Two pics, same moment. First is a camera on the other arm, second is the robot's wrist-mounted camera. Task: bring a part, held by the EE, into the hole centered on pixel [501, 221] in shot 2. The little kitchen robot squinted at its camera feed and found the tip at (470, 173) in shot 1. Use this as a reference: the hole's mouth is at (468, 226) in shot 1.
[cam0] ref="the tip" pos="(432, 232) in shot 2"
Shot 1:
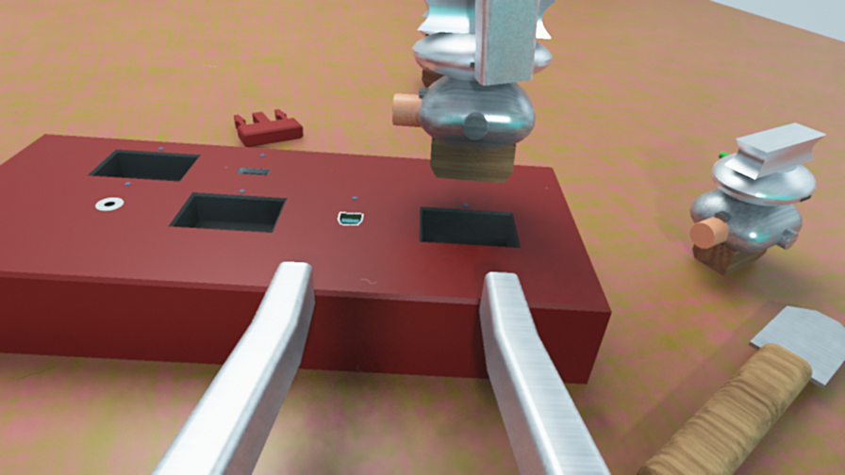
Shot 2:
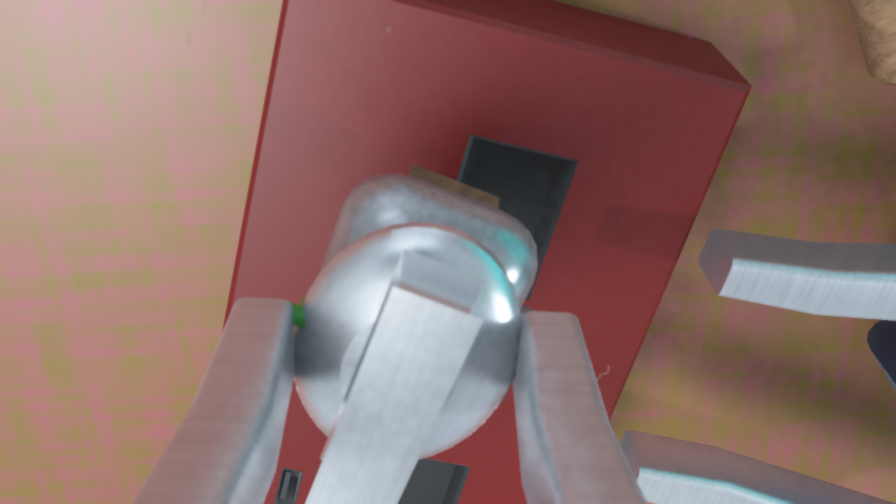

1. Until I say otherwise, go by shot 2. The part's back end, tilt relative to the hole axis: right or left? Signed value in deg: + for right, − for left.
-7

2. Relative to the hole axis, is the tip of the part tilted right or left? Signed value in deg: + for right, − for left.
7

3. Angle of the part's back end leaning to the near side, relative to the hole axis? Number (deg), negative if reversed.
1

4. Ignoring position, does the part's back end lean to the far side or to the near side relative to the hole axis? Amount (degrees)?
1° to the near side

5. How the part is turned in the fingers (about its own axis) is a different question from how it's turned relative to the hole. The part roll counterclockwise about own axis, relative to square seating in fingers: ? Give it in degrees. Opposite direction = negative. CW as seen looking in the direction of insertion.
-17

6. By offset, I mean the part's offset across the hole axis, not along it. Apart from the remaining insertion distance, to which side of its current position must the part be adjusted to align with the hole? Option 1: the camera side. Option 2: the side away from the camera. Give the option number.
2

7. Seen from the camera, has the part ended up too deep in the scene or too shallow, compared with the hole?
Too shallow

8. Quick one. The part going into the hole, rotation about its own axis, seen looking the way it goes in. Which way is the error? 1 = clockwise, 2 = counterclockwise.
1

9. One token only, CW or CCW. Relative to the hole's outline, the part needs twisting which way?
CCW

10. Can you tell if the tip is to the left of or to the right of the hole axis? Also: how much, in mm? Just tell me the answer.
15 mm left
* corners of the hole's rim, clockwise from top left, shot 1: (422, 207), (510, 213), (517, 246), (421, 240)
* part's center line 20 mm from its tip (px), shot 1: (475, 122)
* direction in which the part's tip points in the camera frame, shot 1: [-0.05, 0.89, 0.46]
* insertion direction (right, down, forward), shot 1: [-0.07, 0.83, 0.56]
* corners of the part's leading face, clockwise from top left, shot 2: (418, 168), (489, 194), (445, 293), (379, 268)
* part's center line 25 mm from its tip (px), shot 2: (418, 291)
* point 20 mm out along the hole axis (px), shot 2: (508, 263)
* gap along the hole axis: 14 mm
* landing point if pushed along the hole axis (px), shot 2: (432, 204)
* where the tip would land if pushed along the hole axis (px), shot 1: (466, 204)

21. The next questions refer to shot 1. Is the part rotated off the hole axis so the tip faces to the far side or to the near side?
near side

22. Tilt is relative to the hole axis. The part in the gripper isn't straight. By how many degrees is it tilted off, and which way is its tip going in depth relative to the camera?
6°, tip toward the camera
